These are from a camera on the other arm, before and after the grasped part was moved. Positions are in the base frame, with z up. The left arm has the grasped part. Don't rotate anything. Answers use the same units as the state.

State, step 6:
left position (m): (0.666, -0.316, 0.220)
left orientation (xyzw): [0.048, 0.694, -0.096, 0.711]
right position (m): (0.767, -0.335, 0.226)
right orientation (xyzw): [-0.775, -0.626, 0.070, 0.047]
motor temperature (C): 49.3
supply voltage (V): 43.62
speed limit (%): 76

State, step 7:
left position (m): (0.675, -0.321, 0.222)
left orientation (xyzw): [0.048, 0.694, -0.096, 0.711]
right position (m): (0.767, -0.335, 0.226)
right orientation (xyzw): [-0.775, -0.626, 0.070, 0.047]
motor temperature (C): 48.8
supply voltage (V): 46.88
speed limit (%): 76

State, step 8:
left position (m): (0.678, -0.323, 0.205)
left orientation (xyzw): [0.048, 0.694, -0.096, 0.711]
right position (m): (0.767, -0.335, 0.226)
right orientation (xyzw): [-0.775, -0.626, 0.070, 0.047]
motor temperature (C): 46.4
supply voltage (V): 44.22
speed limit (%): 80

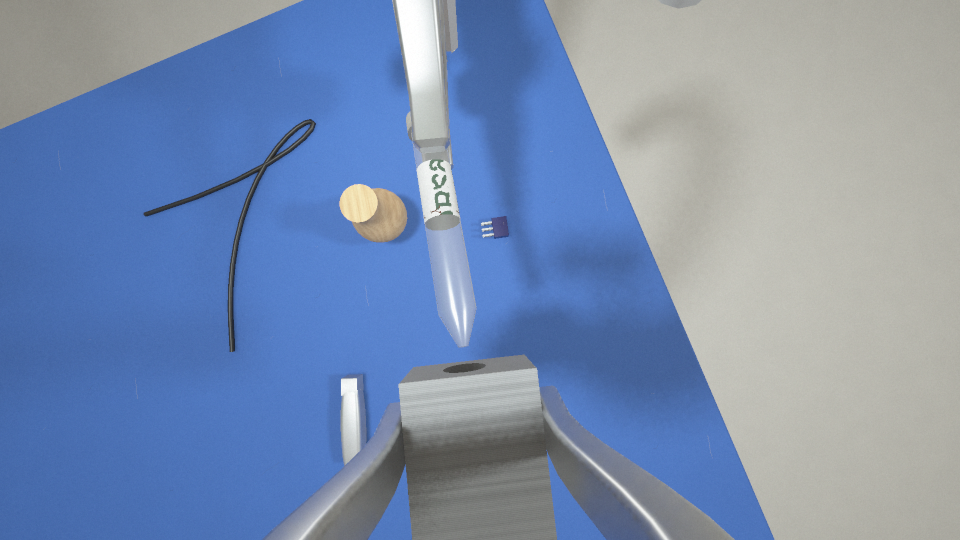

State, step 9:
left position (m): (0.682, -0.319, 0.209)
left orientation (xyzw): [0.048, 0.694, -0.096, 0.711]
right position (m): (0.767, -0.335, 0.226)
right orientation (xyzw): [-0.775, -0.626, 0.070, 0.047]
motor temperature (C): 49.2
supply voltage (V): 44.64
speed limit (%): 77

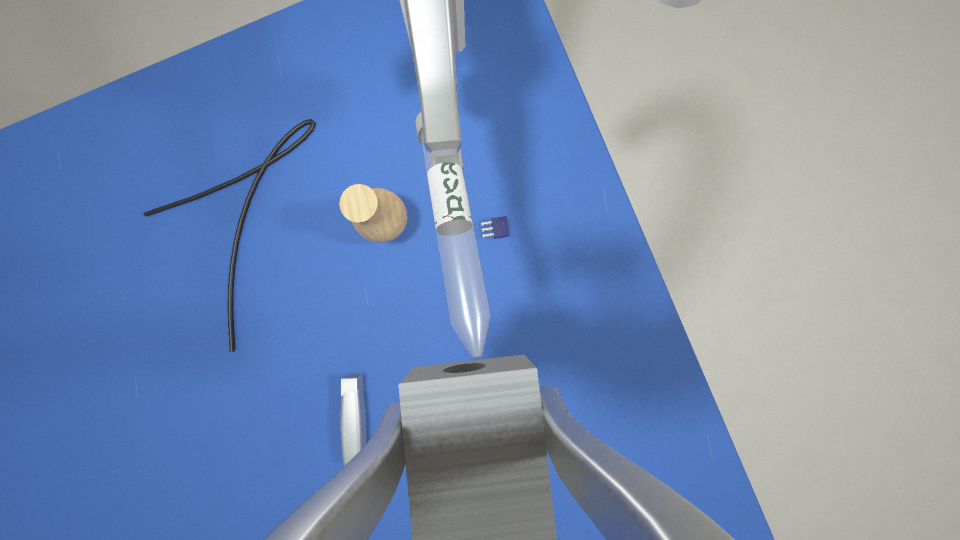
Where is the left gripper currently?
(0.682, -0.319, 0.209)

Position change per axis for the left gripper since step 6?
(0.016, -0.003, -0.011)
